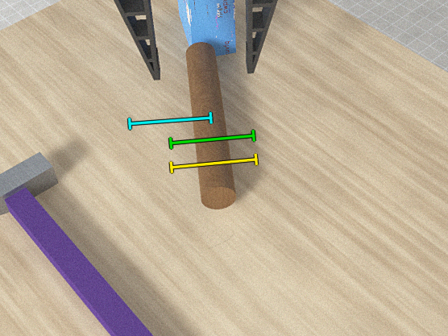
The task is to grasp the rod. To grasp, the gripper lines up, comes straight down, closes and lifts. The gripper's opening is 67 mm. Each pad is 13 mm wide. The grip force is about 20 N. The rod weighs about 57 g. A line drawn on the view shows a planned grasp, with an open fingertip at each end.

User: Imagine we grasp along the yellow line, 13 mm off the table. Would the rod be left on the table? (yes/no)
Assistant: no
